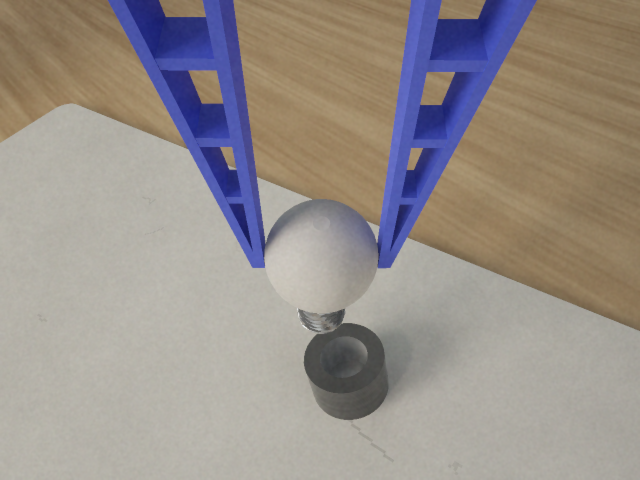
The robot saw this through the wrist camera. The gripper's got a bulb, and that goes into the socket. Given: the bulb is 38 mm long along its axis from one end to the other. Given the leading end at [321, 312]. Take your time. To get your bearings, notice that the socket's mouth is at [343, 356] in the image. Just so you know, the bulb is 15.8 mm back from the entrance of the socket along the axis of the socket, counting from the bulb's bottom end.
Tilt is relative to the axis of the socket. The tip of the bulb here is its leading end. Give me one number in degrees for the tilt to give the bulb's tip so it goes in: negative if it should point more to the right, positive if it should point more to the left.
-7°
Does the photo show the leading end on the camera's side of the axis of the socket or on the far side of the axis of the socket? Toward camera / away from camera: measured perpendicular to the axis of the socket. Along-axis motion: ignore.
Far side
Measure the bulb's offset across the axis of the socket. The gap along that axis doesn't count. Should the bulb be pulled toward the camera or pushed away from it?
pulled
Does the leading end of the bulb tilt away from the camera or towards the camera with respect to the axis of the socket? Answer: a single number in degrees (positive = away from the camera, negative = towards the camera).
12
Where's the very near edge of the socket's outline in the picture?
[349, 376]
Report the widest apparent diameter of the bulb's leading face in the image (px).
47 px
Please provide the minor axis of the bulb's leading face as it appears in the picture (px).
42 px
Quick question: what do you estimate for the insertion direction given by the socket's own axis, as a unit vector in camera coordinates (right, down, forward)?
[0.15, 0.68, 0.71]
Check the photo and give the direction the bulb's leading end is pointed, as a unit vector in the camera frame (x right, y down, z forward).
[-0.01, 0.55, 0.83]
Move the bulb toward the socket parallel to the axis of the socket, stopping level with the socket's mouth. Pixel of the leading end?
[330, 348]
